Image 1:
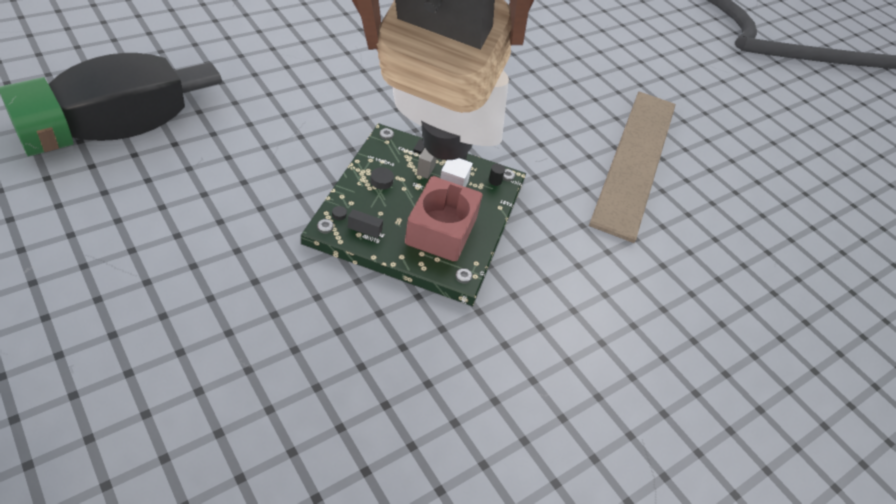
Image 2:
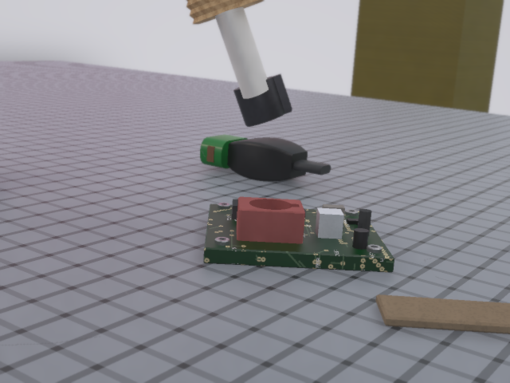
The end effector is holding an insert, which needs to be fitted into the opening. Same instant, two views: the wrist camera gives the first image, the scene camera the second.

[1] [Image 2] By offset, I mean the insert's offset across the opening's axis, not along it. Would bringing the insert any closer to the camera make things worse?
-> No
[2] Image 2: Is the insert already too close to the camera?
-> No
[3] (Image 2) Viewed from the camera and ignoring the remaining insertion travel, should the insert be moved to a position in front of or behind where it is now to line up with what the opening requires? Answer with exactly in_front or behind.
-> in_front
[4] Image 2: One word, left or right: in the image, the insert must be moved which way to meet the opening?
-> right
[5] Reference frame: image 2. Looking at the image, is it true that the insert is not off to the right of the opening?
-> Yes
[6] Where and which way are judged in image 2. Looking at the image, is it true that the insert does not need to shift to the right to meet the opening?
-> No
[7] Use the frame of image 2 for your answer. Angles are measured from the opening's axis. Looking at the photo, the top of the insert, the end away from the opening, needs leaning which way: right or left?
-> right
